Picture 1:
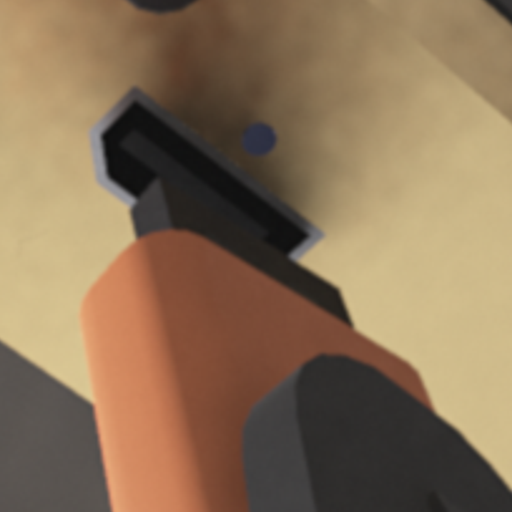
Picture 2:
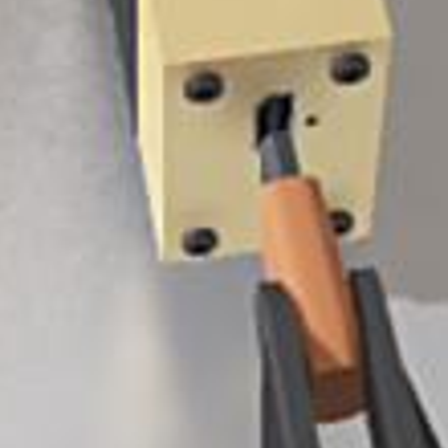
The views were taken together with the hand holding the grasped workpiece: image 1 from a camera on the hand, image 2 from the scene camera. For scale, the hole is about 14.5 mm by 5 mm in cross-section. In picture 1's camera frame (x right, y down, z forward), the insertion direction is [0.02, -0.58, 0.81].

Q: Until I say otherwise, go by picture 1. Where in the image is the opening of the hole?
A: (196, 196)

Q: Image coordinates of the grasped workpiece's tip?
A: (225, 258)

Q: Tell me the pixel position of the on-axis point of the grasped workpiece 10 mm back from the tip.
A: (257, 361)

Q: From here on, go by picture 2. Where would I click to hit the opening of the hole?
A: (274, 125)

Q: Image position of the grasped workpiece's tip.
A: (275, 157)

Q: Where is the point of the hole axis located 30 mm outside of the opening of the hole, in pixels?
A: (312, 305)

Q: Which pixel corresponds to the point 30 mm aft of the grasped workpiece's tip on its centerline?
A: (323, 343)

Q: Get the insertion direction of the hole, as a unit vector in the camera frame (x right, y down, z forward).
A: [-0.14, -0.86, 0.49]

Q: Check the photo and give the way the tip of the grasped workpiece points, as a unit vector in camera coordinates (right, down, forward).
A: [-0.19, -0.88, 0.44]

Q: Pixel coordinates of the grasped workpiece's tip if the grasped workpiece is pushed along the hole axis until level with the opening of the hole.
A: (270, 135)

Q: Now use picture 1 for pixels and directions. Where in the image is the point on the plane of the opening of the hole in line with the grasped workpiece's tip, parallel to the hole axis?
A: (220, 223)

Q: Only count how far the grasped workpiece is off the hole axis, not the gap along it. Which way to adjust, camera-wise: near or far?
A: Near.

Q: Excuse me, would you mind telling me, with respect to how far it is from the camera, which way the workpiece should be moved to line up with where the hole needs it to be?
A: Nearer the camera

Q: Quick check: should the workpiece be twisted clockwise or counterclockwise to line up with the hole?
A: clockwise

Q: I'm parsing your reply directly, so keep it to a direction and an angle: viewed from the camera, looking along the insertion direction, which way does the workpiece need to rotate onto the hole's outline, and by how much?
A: clockwise 4°

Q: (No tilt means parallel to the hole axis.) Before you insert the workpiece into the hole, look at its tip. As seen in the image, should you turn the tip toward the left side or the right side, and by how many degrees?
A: The right side, 4 degrees

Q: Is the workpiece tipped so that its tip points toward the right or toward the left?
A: Its tip points toward the left.

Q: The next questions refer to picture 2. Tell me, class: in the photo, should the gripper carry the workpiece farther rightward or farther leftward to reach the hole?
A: It should carry it farther rightward.

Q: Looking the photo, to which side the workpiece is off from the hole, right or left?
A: Left
